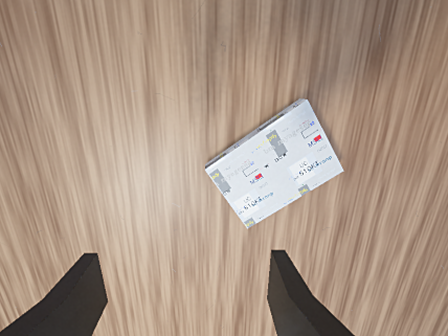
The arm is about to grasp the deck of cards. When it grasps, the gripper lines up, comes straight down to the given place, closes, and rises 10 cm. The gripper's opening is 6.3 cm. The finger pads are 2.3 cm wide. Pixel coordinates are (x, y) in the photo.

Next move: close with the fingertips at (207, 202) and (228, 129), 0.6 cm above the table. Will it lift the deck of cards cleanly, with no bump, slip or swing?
No
